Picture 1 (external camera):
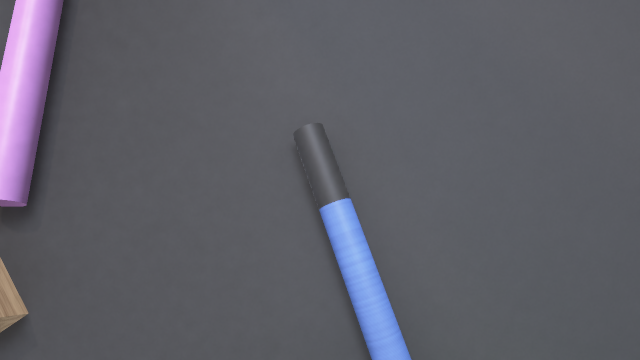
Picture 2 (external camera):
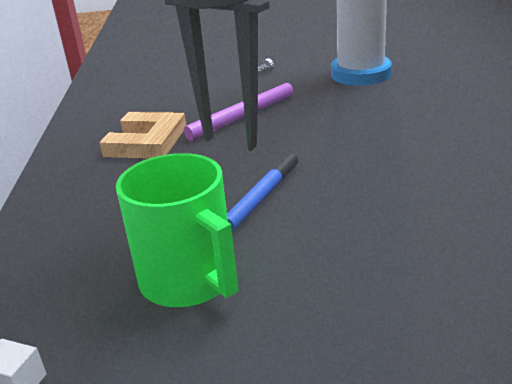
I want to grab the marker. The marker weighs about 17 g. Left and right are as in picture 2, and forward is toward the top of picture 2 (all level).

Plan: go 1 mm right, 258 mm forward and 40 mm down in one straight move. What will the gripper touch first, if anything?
Nothing
